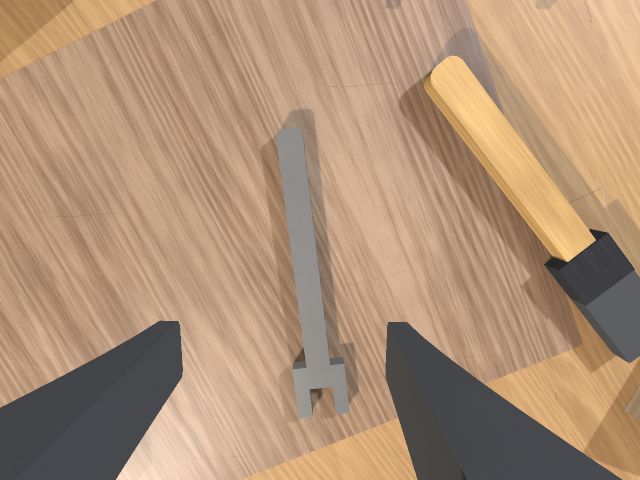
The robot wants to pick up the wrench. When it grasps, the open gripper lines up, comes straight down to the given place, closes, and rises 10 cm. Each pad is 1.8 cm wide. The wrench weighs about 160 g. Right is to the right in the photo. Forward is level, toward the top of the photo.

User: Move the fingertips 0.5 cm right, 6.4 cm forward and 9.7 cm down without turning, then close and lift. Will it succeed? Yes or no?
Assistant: Yes
